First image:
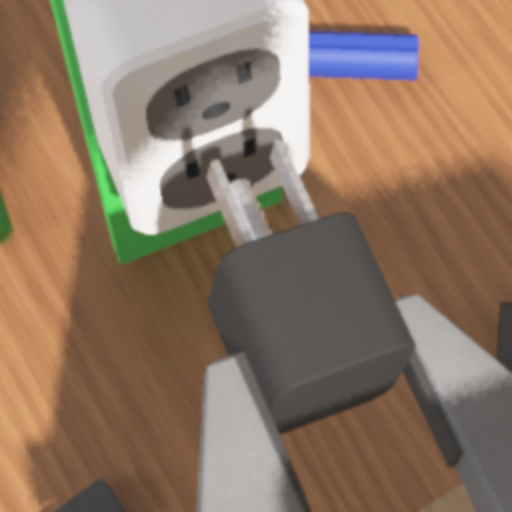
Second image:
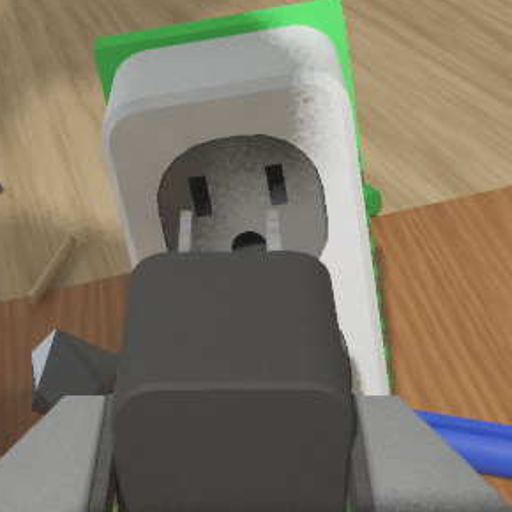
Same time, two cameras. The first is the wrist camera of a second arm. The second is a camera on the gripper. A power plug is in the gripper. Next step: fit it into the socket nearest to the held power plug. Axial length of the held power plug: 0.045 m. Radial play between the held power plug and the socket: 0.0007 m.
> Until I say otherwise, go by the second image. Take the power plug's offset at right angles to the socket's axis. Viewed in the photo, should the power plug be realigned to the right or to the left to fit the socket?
Right
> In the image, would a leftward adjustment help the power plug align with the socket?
No
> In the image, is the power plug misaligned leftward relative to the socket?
Yes
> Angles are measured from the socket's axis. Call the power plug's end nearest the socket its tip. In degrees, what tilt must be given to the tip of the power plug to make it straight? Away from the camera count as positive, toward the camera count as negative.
+2°
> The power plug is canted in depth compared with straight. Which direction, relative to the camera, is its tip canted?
Toward the camera
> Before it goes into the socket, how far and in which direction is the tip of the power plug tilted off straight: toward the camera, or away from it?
2° toward the camera
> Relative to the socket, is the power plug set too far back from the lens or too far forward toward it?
Too far forward toward the lens, 4 mm.
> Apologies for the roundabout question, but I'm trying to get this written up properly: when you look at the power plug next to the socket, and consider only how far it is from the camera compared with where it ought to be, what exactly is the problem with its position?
It's too close to the camera
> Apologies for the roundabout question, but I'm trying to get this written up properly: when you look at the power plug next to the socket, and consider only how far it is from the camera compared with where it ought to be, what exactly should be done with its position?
Move it farther from the camera
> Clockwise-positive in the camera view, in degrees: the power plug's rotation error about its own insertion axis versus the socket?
10°
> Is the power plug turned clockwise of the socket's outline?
Yes.
